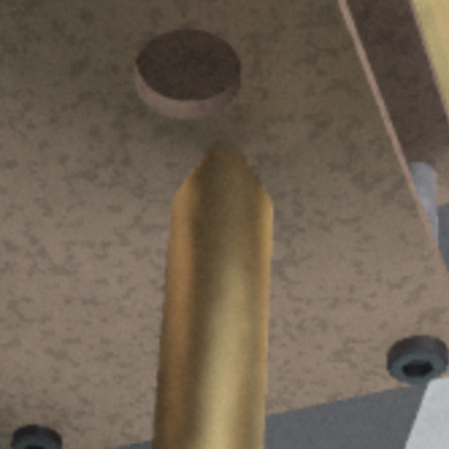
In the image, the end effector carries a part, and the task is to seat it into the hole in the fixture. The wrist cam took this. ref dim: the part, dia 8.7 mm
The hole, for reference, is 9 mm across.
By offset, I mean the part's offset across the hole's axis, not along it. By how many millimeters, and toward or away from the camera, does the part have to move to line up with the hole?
7 mm toward the camera.
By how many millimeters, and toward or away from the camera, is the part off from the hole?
7 mm away from the camera.
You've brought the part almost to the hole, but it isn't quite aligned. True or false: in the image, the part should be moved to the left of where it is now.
True
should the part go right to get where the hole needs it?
no
